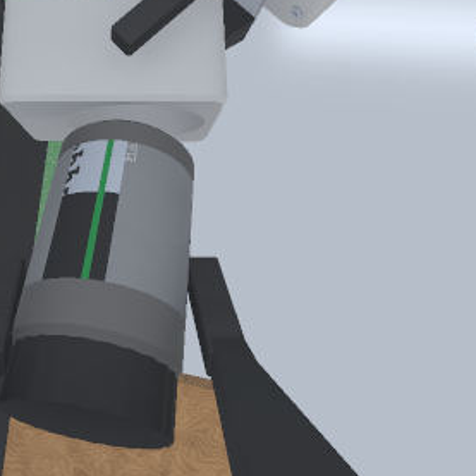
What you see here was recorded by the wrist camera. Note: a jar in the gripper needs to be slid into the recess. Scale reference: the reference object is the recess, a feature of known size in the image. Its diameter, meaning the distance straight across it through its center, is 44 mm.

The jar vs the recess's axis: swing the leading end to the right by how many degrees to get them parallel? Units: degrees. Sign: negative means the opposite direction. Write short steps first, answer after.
Leading end at [126, 158]
50 mm back along its center line: [99, 329]
If it were straight, that would be at [126, 339]
The difference has a component of 24.6 px to the left
At about 3.92 px/mm, that's 24.6 / 3.92 = 6.3 mm
Its tail end leans asin(6.3 / 50) = 7° that way, so its leading end points to the right
Answer: -7

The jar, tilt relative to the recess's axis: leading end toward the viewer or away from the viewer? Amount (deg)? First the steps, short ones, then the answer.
If it were straight, the jar would be seen about 80° from end-on
It's seen about 55° from end-on
Its tail end leans 80 - 55 = 25° toward the viewer, so its leading end points away from the viewer
Answer: away, 25°
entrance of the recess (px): [134, 123]
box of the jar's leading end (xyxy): [68, 119, 187, 191]
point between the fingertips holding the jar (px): [104, 267]
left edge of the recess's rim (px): [65, 123]
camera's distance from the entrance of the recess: 16.6 cm
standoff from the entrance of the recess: 12.2 mm
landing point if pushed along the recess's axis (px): [127, 119]
